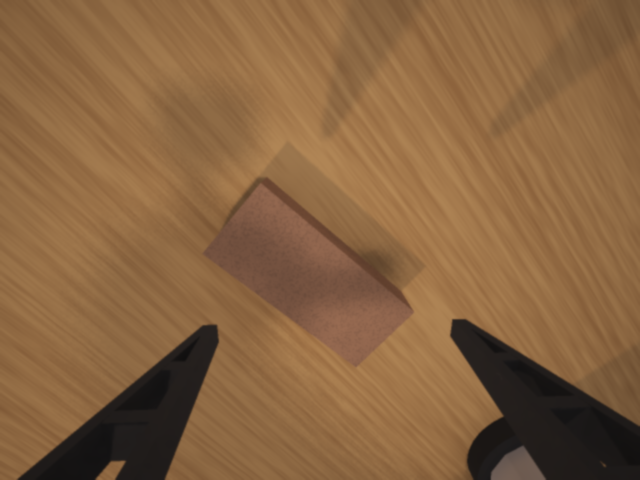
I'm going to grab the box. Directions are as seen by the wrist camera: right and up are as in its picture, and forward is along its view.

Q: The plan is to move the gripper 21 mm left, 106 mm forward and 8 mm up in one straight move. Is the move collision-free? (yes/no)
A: no

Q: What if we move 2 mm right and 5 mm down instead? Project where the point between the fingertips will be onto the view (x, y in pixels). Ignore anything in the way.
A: [340, 344]

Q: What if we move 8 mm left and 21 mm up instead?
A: [313, 272]

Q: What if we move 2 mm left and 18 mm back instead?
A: [333, 347]
